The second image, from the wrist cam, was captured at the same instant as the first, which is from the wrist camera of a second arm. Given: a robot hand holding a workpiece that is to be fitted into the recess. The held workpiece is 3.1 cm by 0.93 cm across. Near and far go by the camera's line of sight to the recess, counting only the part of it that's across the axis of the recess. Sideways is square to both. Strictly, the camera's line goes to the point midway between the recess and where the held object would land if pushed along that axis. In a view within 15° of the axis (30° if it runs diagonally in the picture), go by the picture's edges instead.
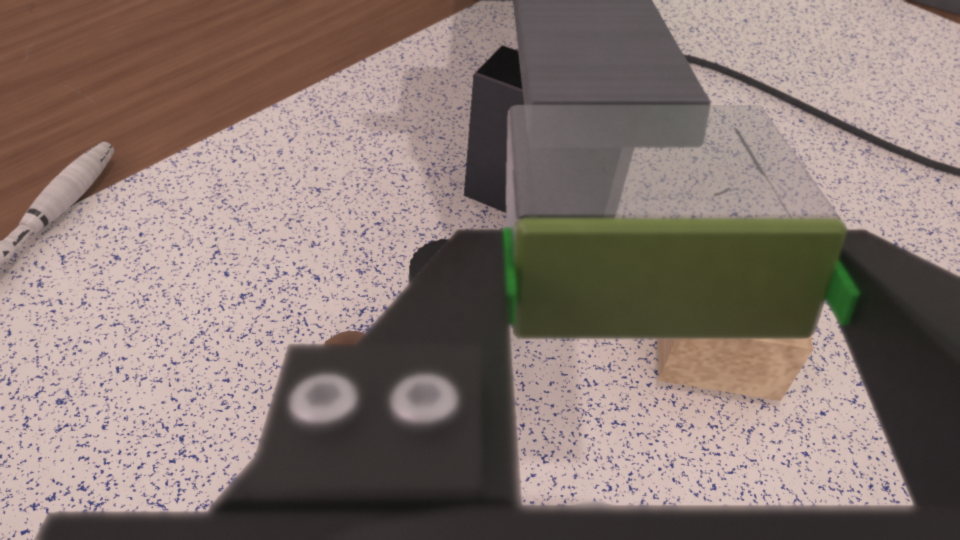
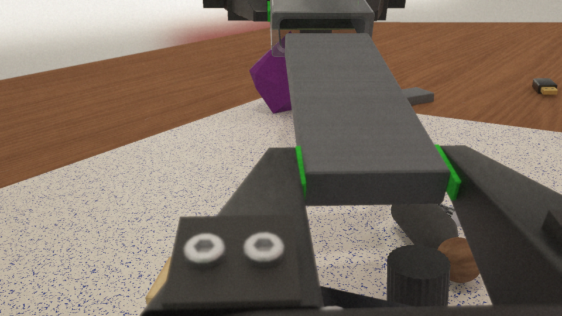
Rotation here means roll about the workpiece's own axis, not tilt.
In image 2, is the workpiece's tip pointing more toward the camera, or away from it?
away
